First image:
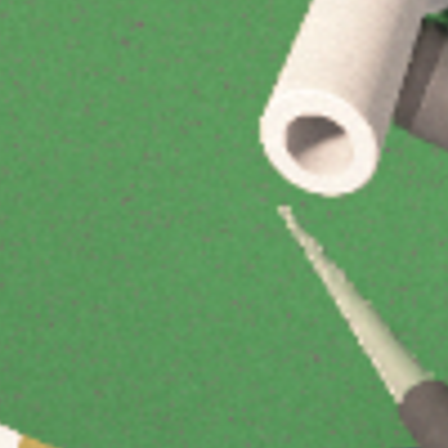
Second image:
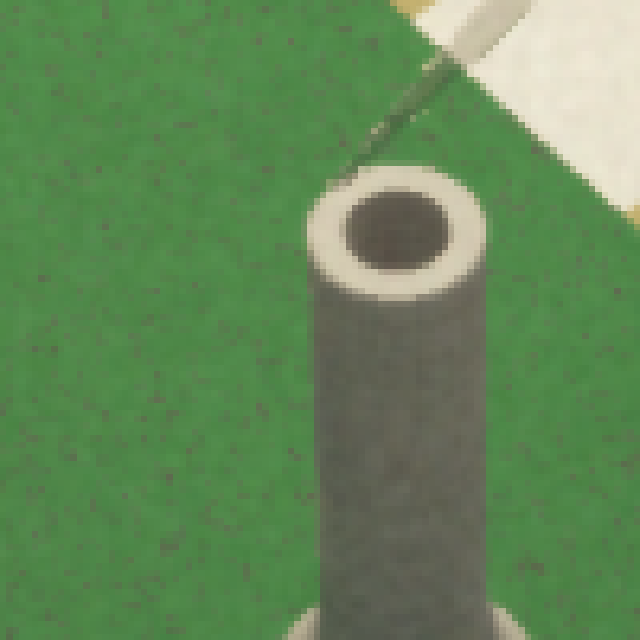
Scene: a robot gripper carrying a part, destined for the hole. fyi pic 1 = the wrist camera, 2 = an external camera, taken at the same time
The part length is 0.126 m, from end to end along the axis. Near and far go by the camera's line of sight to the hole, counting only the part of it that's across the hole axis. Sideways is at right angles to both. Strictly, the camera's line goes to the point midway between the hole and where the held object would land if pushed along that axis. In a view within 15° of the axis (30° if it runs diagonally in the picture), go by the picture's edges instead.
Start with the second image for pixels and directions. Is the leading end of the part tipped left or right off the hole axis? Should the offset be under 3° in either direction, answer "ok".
Left

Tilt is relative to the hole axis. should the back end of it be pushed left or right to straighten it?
left

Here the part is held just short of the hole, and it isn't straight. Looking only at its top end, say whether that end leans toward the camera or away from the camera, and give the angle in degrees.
Toward the camera, 5.5°

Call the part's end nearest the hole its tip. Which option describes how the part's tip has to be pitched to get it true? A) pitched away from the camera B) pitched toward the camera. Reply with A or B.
B

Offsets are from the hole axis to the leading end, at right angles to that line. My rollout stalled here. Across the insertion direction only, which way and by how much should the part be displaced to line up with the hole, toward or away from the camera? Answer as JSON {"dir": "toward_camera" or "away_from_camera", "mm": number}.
{"dir": "away_from_camera", "mm": 2.8}

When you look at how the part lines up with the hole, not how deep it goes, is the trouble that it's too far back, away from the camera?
No

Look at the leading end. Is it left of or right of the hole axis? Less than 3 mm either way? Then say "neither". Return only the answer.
Left
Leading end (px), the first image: (283, 209)
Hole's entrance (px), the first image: (319, 145)
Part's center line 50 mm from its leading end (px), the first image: (416, 391)
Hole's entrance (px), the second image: (397, 230)
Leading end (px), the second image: (336, 186)
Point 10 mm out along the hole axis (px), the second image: (395, 154)
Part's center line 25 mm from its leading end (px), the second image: (483, 29)
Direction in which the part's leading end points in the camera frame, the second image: [-0.50, 0.63, 0.60]
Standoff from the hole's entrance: 9.2 mm
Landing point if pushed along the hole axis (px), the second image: (338, 256)
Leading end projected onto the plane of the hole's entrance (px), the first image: (297, 172)
